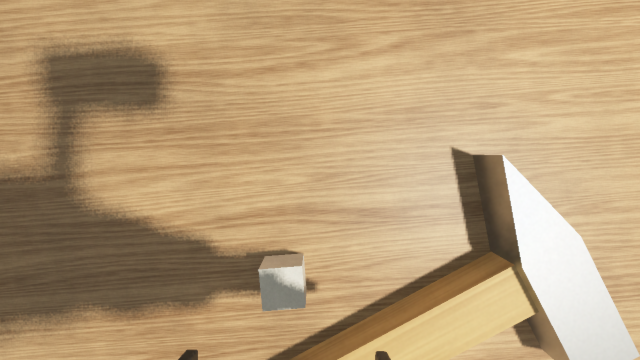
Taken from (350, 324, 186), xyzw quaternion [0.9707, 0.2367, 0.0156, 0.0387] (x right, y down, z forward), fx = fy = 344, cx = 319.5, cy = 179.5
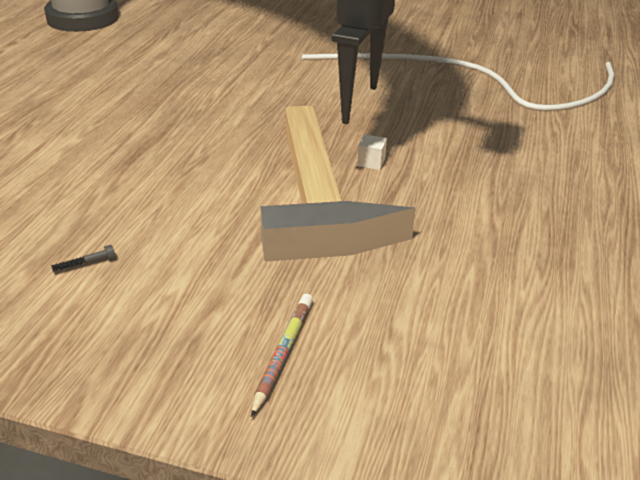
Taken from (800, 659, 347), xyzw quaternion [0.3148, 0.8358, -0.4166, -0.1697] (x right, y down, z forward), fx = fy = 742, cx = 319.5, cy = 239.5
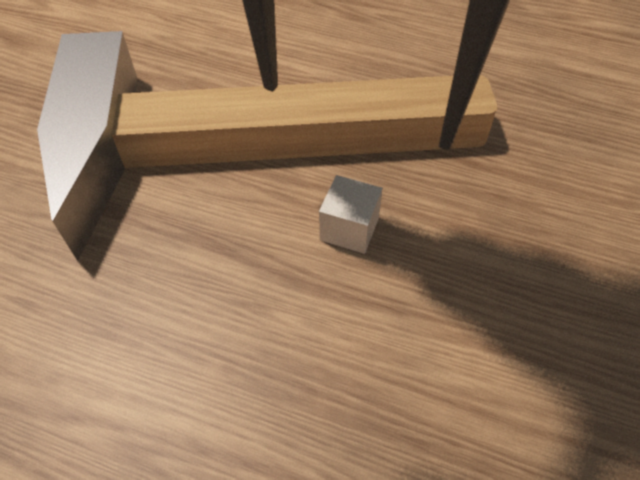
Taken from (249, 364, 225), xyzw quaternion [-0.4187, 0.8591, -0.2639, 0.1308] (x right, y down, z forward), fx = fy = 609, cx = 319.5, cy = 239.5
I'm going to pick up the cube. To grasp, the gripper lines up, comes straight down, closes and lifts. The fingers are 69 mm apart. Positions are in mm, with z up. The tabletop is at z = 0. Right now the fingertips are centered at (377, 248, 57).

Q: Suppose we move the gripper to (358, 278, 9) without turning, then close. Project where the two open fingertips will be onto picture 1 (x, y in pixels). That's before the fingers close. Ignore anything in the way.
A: (221, 236) and (354, 238)

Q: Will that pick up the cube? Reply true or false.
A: false

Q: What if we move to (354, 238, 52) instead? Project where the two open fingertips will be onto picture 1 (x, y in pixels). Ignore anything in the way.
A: (140, 344) and (311, 346)

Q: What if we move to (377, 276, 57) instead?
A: (230, 292) and (409, 294)

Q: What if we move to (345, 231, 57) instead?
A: (102, 357) and (281, 359)

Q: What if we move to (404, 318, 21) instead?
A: (336, 213) and (478, 215)
